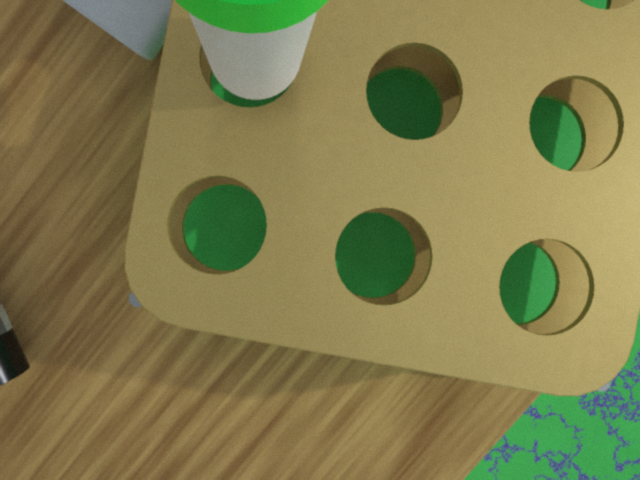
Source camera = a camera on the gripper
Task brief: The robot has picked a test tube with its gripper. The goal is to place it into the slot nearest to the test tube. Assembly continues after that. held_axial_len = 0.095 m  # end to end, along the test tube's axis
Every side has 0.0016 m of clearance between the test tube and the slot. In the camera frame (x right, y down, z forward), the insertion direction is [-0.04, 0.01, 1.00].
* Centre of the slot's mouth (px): (248, 58)
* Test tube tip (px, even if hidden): (255, 53)
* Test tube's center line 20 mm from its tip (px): (254, 34)
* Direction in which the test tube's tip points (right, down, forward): [-0.09, -0.08, 0.99]
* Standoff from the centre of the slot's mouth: 10 mm
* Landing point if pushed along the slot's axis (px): (257, 63)
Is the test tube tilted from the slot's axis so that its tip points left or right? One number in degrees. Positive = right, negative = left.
-2
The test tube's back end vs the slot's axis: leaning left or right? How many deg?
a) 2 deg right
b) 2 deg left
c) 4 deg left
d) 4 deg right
a
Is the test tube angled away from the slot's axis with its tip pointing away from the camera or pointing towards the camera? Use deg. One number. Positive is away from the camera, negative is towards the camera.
5
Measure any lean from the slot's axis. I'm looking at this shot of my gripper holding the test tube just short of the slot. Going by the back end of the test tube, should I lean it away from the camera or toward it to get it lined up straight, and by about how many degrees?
Away from the camera, 5°
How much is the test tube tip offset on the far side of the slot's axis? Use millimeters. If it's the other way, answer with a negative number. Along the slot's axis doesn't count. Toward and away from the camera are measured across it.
-2
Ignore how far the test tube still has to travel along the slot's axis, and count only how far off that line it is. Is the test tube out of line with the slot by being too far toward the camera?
Yes
